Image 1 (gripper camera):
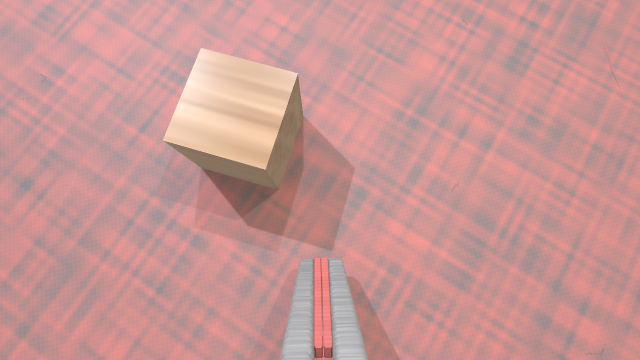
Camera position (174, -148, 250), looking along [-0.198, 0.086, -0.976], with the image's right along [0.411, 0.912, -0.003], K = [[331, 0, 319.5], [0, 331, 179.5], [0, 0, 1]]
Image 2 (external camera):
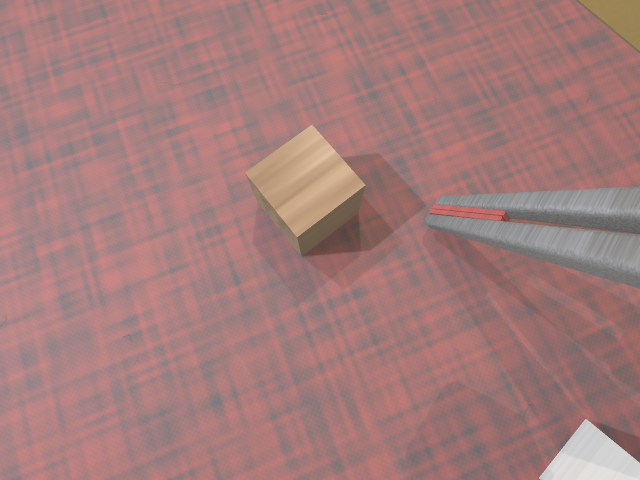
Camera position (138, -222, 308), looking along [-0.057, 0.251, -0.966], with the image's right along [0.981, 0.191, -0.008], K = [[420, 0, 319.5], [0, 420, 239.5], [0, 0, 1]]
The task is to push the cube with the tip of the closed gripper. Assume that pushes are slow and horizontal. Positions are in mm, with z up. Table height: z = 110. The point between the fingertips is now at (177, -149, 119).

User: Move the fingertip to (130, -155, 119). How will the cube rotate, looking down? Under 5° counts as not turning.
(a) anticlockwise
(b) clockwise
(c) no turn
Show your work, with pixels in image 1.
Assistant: The push goes from (321, 262) to (261, 161).
In image 1, it goes mostly up.
The center of mass is at (243, 125). Projected to the push's height, it's at (248, 134).
The push's line passes through the center of mass.
Pushing up, through the center of mass, slides it with almost no turn.
Answer: c

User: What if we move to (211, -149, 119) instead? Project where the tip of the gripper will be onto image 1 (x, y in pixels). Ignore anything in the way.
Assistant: (359, 350)

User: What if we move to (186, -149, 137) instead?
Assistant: (332, 290)
